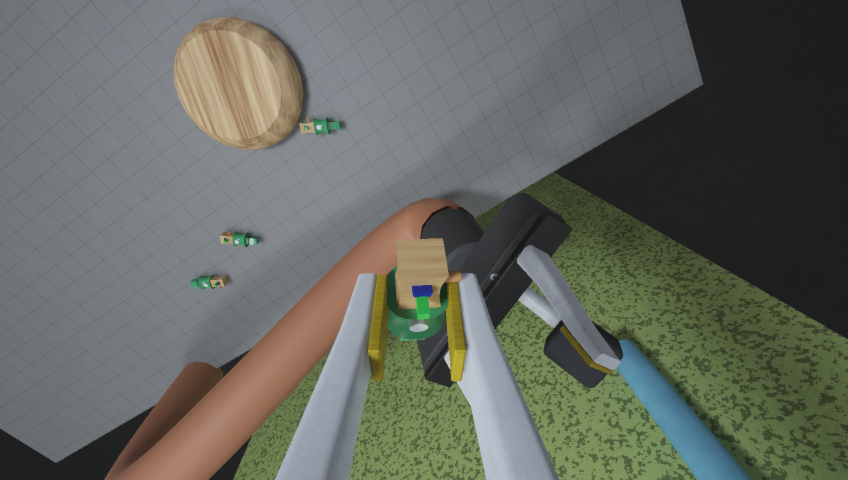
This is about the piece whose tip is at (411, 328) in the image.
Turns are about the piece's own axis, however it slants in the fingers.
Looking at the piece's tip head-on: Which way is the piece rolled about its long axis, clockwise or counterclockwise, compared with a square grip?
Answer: clockwise
